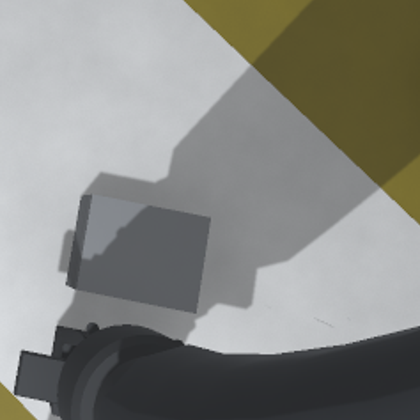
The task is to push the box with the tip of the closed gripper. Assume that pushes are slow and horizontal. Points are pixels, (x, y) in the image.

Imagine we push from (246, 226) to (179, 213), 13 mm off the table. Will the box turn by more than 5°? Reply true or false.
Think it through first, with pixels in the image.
In the image, it goes mostly left.
The center of mass is at (136, 252).
The push's line passes above the center of mass.
Pushing left, above the center of mass, turns it counterclockwise.
Answer: true
